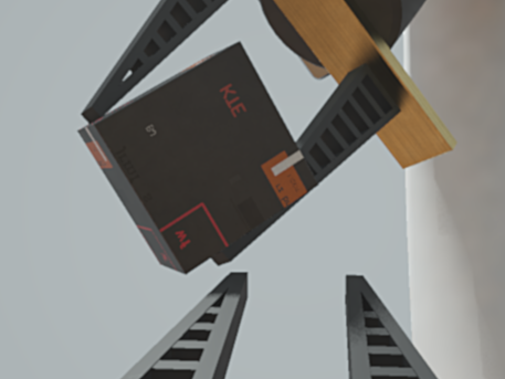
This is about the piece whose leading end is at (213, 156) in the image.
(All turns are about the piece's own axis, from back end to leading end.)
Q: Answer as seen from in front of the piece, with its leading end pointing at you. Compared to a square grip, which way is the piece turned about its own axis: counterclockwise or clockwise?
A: clockwise
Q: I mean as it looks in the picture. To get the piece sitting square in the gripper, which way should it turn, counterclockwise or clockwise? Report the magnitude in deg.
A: counterclockwise, 11°
